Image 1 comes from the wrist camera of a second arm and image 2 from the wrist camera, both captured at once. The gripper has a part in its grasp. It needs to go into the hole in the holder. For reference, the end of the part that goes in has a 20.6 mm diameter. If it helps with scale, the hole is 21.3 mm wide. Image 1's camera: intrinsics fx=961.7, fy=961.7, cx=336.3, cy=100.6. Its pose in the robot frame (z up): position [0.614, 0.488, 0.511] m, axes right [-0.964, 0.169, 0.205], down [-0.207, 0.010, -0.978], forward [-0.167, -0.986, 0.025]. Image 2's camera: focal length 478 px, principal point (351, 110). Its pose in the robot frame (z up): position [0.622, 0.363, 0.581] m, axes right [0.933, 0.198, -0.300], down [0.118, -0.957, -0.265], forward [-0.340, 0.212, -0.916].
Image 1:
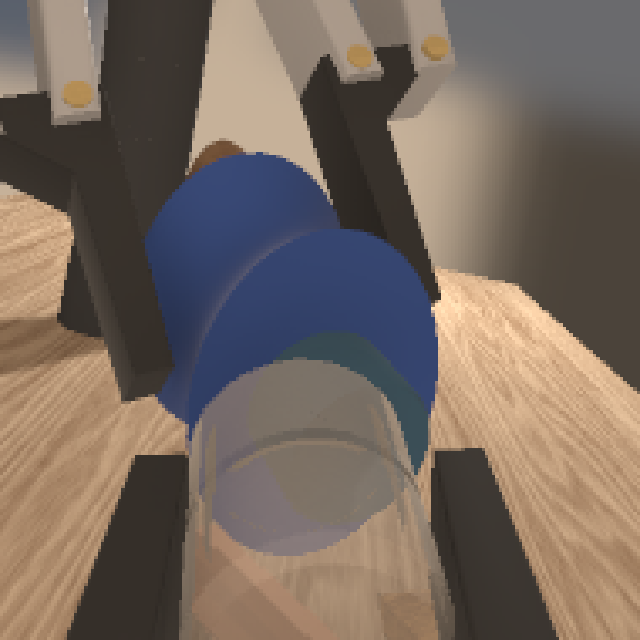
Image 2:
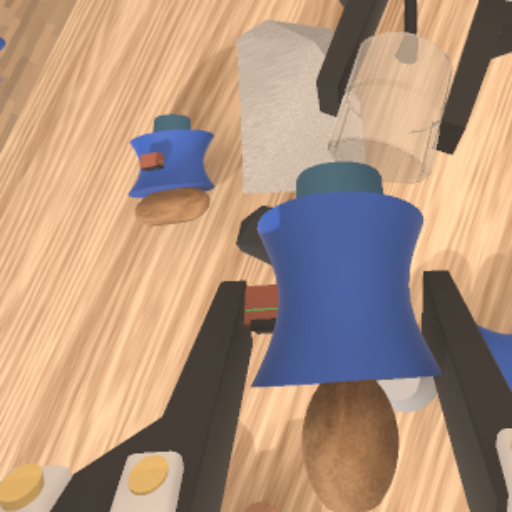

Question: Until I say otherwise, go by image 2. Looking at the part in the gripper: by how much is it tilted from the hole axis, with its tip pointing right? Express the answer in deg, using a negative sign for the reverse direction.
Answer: -18

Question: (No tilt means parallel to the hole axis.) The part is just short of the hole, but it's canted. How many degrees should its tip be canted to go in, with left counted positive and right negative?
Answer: -18°

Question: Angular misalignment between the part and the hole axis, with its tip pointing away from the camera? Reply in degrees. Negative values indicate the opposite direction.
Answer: 4

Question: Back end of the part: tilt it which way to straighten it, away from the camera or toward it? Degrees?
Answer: Away from the camera, 4°

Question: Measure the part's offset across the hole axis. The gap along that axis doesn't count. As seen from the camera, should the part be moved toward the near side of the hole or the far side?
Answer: near

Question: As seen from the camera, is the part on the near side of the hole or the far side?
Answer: far
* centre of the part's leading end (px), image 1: (361, 456)
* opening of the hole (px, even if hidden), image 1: (297, 453)
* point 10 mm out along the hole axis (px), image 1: (291, 405)
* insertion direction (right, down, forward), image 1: [0.11, 0.26, -0.96]
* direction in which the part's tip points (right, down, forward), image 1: [0.42, 0.28, -0.86]
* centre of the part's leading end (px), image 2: (338, 178)
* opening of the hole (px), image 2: (377, 162)
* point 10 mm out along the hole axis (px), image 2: (367, 202)
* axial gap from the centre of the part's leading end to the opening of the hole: 4.7 mm
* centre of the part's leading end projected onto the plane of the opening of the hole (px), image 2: (344, 160)
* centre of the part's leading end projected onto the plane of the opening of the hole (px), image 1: (366, 480)

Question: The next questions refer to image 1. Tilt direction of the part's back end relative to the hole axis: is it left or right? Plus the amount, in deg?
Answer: left, 18°
